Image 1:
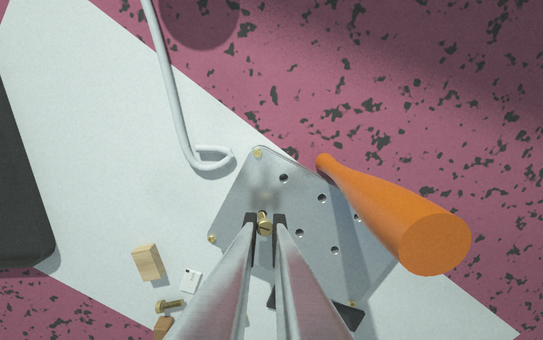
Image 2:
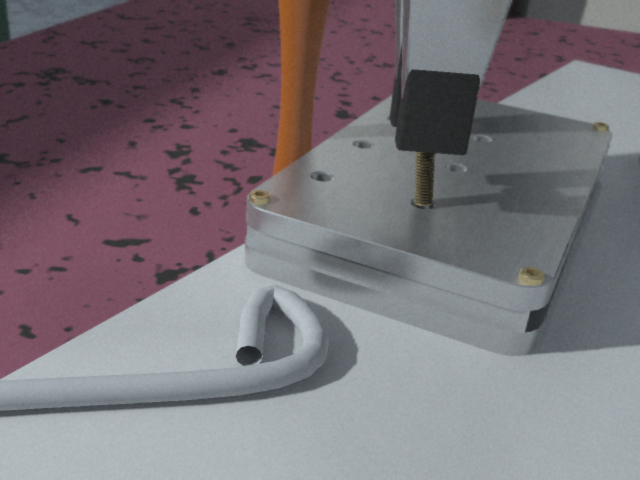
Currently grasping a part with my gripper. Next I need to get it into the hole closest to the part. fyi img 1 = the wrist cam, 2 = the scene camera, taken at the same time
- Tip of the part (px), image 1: [261, 214]
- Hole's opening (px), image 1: [262, 214]
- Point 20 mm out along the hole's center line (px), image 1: [261, 227]
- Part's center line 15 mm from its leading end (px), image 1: [263, 222]
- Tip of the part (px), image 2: [423, 203]
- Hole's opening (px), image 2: [423, 203]
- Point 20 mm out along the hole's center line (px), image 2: [432, 143]
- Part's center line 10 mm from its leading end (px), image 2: [424, 171]
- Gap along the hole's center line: 1 mm
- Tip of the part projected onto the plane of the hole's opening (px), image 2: [423, 204]
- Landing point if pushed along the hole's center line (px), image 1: [261, 214]

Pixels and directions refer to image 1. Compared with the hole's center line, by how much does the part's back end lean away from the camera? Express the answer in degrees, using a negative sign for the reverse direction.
-6

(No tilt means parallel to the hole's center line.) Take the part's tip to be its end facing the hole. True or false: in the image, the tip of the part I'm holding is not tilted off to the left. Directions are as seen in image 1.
False

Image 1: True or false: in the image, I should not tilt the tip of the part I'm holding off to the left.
True
